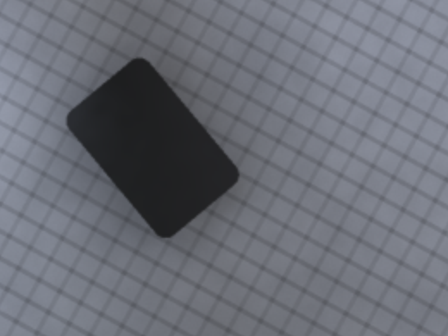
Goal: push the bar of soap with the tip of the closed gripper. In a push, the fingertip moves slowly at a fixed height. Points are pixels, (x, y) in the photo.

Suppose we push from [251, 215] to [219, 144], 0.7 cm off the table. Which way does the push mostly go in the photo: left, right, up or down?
up

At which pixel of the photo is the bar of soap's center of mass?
[153, 149]

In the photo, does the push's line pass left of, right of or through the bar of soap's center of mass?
Right of it

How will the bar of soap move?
It slides, and turns counterclockwise by about 25° (seen from above).
